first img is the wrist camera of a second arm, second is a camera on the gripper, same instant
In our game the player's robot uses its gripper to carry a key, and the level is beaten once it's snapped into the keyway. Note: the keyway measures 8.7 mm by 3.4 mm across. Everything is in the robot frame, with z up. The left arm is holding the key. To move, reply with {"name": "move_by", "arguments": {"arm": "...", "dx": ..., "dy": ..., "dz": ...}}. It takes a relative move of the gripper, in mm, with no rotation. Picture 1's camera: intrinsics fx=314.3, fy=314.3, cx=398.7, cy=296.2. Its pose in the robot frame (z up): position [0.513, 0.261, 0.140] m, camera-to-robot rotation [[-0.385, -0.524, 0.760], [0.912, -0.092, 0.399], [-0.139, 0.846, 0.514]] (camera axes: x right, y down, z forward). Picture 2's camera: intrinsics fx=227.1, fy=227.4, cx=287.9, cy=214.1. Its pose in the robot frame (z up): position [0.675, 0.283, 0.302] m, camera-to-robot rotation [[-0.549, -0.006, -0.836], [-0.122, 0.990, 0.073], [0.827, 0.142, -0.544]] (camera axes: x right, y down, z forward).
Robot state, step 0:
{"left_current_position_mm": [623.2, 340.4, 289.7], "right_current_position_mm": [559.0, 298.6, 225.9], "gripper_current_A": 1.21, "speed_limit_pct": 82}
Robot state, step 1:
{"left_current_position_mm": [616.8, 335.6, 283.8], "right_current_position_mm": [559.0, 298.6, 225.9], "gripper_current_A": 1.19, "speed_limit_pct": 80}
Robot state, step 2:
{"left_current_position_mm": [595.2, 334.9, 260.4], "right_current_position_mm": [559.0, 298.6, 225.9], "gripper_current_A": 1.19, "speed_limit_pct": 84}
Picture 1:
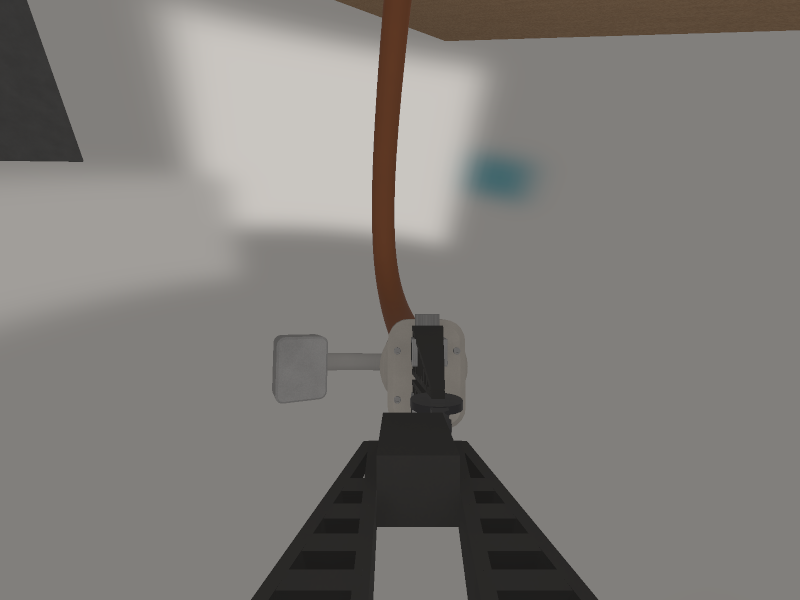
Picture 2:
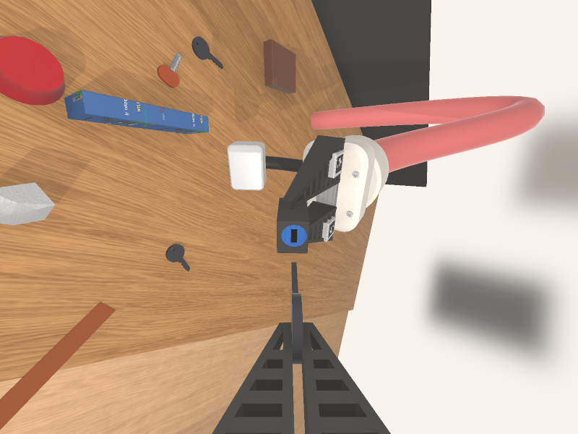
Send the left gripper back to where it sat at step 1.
{"name": "move_by", "arguments": {"arm": "left", "dx": 21.6, "dy": 0.7, "dz": 23.4}}
